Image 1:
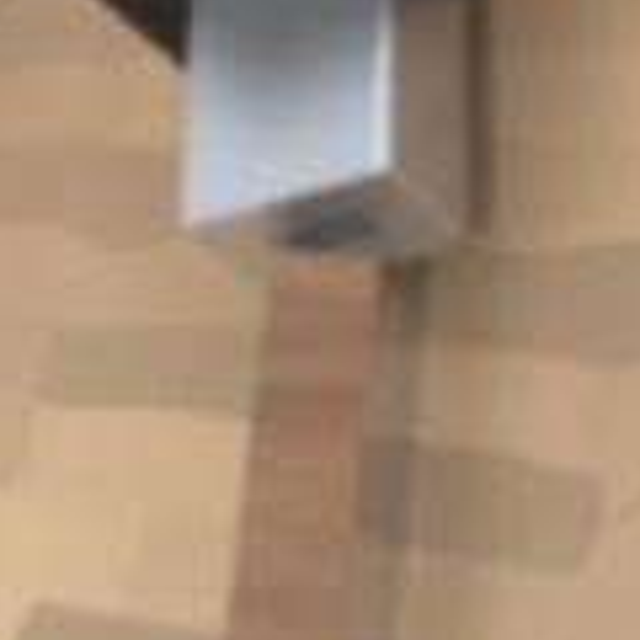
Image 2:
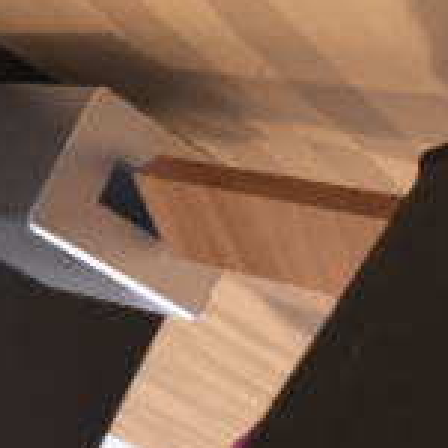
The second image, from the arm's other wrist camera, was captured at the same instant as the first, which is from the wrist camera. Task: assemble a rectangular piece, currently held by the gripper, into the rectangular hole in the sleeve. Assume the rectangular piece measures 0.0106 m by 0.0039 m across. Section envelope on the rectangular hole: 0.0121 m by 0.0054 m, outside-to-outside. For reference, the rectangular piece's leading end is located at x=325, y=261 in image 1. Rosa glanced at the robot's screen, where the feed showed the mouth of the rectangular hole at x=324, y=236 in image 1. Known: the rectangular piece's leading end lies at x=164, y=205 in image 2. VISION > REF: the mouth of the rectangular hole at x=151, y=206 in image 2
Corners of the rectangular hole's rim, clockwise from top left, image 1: x=258, y=239, x=363, y=210, x=390, y=233, x=286, y=261
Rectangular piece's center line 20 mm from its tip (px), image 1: x=304, y=450
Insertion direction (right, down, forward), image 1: [0.02, -0.91, 0.41]
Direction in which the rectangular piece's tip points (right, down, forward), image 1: [0.10, -0.92, 0.37]
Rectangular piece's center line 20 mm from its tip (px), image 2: x=277, y=229
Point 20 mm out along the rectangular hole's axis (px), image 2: x=248, y=220
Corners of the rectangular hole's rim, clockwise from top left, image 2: x=119, y=158, x=204, y=210, x=182, y=253, x=96, y=202
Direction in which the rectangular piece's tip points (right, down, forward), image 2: [-0.71, -0.14, 0.69]
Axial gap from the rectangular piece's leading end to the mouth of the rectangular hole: 2.6 mm
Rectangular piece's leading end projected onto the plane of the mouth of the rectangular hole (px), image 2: x=152, y=204
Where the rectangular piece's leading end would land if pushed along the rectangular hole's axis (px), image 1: x=325, y=237

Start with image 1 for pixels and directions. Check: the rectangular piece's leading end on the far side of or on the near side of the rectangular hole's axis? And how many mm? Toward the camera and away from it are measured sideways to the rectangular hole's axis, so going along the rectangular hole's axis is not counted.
0.3 mm to the far side

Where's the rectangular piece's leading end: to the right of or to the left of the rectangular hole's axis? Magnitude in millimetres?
0.1 mm right

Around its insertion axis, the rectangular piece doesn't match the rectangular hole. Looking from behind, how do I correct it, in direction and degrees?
Counter-clockwise by 31°

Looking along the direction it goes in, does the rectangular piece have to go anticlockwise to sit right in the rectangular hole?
Yes

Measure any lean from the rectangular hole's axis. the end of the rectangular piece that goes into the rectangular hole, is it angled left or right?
right

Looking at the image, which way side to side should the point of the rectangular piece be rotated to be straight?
Left

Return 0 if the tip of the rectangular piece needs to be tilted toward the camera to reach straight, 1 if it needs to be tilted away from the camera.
1

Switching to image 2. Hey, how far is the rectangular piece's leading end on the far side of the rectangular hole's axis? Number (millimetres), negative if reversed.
0.1

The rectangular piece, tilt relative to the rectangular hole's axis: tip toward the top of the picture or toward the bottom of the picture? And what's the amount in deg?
2° up
